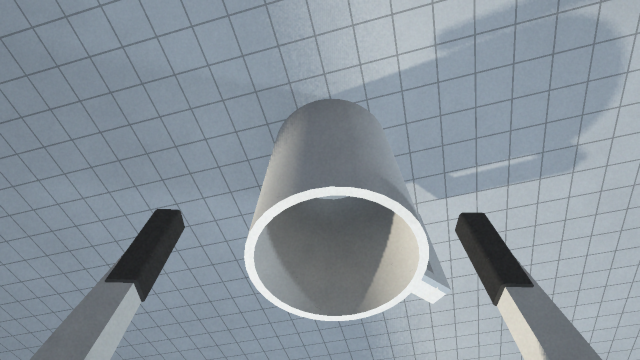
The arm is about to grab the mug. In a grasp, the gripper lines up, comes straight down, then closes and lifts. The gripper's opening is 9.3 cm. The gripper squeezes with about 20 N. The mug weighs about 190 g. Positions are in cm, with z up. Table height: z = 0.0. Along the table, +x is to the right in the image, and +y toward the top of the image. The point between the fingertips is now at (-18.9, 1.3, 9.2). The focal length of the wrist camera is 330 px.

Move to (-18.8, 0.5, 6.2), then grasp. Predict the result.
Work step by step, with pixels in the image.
Open fingertips: (215, 191) and (431, 193)
Their height above the table: 6.2 cm
Way in: clear.
The fingers overlap it by 2.9 cm from their tips.
Width at the pads: 6.3 cm
Once gripped, the pads press on it about 20° from head-on.
Weight: about 190 g
Center of mass: (342, 195), 1.8 cm horizontally from the middle of where it's gripped
The pads can hold that.
Answer: It's held firmly, and lifts cleanly.
